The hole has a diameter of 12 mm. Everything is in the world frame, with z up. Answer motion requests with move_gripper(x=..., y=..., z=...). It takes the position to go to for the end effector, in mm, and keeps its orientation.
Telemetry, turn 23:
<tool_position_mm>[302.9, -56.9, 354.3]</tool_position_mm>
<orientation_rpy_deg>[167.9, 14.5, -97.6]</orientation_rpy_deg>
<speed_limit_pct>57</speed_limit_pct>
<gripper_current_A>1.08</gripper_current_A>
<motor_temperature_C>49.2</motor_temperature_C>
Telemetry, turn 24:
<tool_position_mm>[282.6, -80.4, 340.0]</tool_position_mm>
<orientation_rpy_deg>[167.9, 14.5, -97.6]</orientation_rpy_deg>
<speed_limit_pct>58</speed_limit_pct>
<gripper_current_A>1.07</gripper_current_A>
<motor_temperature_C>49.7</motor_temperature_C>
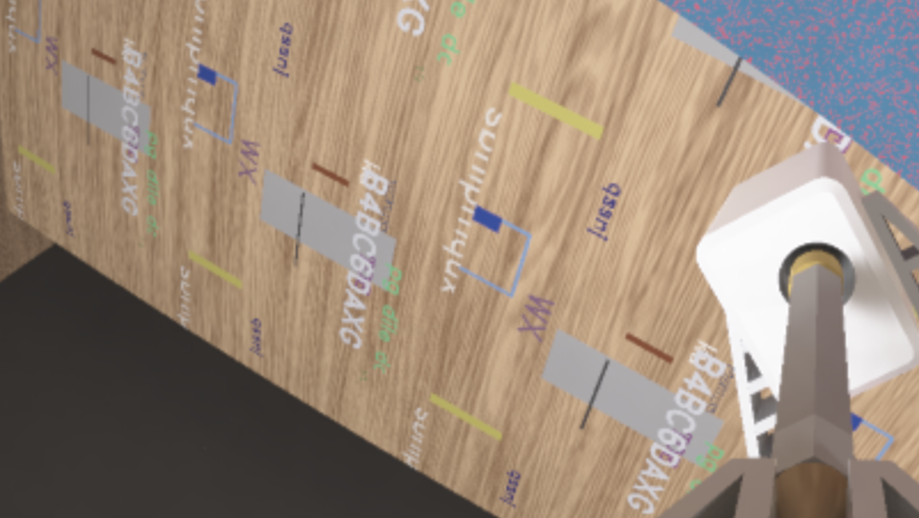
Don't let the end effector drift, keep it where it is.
move_gripper(x=282.6, y=-80.4, z=340.0)
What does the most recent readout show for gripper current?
1.07 A
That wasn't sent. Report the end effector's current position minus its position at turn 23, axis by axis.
[-20.3, -23.5, -14.3]
